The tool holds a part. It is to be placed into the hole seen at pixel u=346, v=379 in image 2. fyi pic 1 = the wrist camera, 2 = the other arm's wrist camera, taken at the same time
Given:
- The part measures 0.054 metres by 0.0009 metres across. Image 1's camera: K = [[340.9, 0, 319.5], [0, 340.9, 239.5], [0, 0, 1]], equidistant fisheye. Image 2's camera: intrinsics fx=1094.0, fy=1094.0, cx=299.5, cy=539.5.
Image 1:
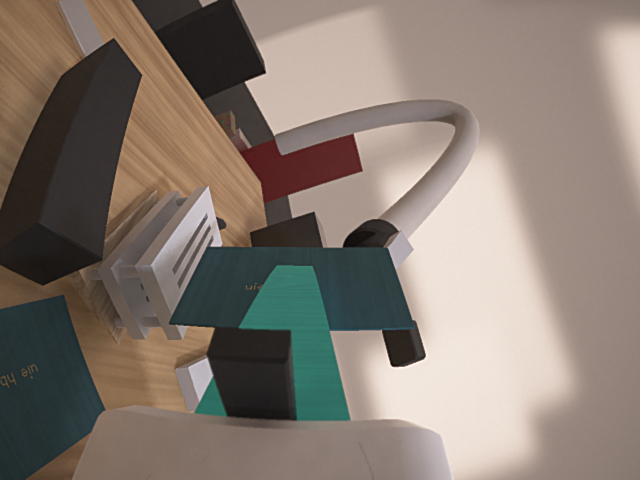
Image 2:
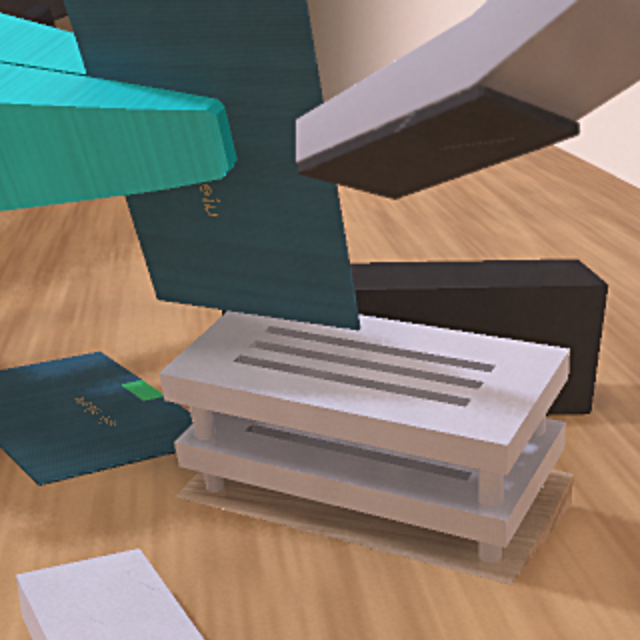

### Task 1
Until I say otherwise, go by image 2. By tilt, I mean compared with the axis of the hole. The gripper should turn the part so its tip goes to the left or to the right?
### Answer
So the tip goes to the left.
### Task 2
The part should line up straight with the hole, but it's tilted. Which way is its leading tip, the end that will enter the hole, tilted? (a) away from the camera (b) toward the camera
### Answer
a
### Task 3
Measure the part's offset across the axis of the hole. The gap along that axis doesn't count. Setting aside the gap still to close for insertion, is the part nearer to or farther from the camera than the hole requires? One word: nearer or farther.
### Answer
farther
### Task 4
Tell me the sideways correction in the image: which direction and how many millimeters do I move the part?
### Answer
Right, 18.5 mm
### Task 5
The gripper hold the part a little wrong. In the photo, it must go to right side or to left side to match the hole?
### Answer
Right side
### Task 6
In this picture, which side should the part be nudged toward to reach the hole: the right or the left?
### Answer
It should be nudged toward the right.
